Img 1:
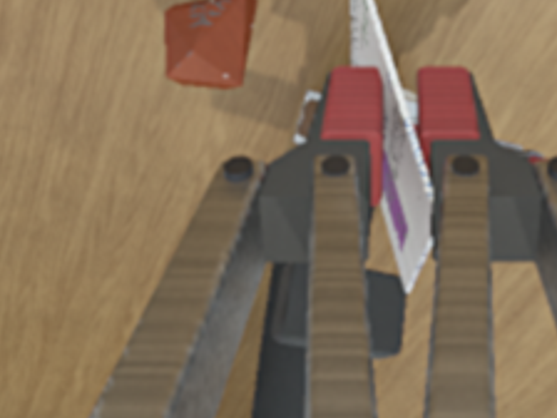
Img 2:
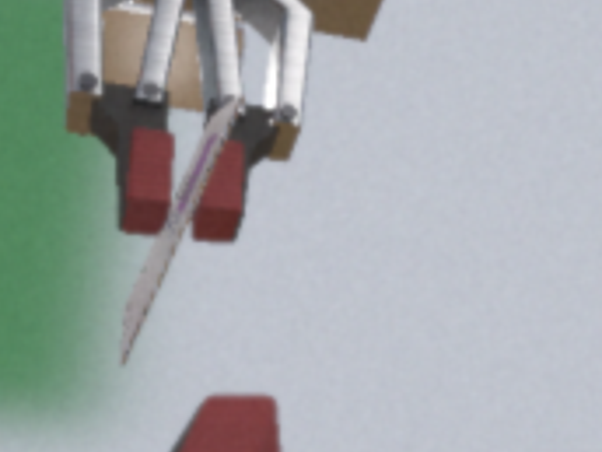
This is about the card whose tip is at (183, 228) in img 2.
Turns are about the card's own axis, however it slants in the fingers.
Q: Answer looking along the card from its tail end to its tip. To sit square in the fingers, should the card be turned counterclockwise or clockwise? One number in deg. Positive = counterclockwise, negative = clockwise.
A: -16.8
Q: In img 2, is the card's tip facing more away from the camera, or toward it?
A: toward
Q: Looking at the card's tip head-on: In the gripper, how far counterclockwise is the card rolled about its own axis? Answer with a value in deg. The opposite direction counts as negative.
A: -16.8
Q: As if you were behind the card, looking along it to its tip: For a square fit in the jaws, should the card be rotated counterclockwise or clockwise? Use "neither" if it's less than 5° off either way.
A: clockwise
